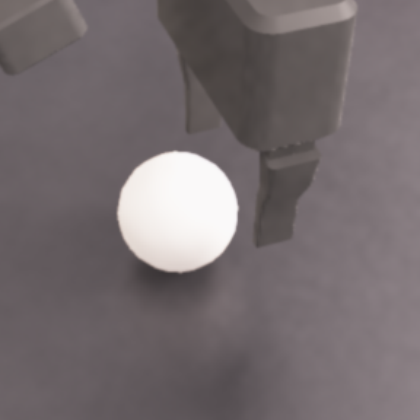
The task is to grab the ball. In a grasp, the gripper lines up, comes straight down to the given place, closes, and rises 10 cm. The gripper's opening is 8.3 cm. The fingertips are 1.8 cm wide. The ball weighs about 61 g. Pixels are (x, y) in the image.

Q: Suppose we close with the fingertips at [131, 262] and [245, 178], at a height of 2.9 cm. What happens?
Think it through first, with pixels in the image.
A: Way in: clear.
The fingers overlap it by 2.9 cm from their tips.
Width at the pads: 5.7 cm
Once gripped, the pads press on it head-on.
Weight: about 61 g
Center of mass: [177, 212], 0.8 cm horizontally from the middle of where it's gripped
The pads can hold that.
Answer: It's held firmly, and lifts cleanly.
